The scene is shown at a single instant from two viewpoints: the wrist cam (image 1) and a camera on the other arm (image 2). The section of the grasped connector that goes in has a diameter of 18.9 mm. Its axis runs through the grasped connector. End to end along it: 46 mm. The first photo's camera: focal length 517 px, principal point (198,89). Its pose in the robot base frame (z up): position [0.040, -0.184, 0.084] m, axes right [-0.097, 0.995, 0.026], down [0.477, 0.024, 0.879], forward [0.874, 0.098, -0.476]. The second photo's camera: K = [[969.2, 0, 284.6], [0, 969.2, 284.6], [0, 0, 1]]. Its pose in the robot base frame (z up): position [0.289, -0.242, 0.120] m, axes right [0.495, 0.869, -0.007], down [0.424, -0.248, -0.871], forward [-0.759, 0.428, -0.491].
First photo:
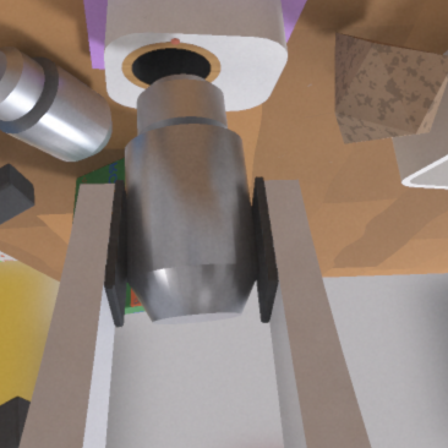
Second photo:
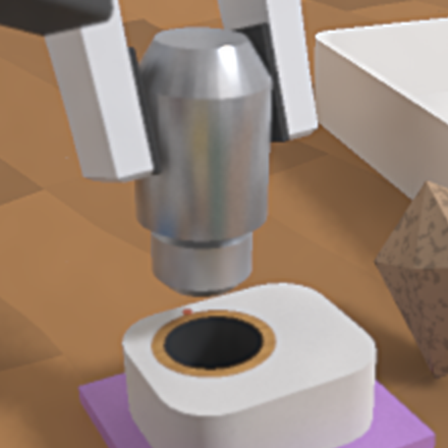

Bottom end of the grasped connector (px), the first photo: (179,89)
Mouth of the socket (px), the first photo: (171,69)
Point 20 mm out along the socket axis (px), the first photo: (171,147)
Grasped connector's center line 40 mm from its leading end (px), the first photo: (194,281)
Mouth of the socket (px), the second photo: (213,341)
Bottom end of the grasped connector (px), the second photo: (201,281)
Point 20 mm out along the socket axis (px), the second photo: (209,248)
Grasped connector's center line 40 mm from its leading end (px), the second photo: (201,74)
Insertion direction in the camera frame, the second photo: [0.01, 0.87, 0.49]
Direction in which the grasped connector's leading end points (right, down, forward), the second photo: [-0.04, 0.89, 0.46]
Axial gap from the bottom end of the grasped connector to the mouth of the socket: 9 mm
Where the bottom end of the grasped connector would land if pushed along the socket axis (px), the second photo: (204,322)
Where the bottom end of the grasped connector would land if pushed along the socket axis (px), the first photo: (179,53)
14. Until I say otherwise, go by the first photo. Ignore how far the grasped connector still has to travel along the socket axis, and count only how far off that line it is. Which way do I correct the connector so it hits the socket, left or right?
left
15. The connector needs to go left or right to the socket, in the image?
Left
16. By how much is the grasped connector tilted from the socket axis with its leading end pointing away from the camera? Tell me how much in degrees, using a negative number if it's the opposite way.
0
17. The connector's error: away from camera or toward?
Toward the camera.
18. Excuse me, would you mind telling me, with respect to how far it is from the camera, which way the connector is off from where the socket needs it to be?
Too near the camera
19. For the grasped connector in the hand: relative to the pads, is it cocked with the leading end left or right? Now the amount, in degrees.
Left, 3°
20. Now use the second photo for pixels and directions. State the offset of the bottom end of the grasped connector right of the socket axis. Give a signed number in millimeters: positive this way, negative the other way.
-2
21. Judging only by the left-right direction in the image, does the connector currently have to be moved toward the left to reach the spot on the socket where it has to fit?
No
